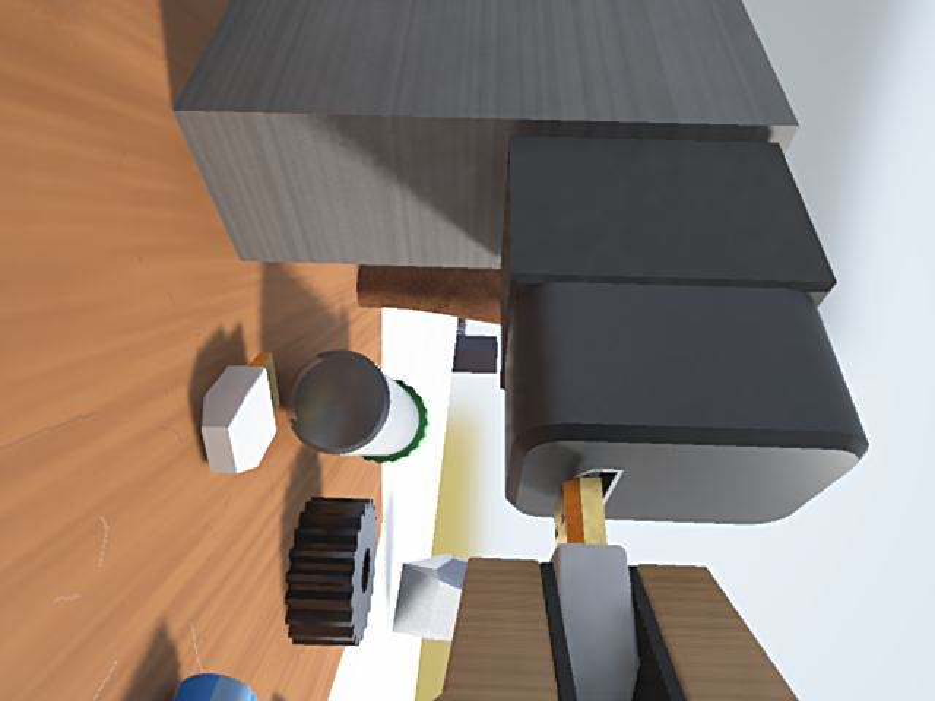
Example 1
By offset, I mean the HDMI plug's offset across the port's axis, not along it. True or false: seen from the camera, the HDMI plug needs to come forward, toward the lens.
False

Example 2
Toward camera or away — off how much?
2.7 mm toward the camera.

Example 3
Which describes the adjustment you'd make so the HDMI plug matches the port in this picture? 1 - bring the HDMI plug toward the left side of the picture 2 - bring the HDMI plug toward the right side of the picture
2

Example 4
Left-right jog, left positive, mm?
-2.1 mm

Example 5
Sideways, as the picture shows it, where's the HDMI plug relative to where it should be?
Too far left
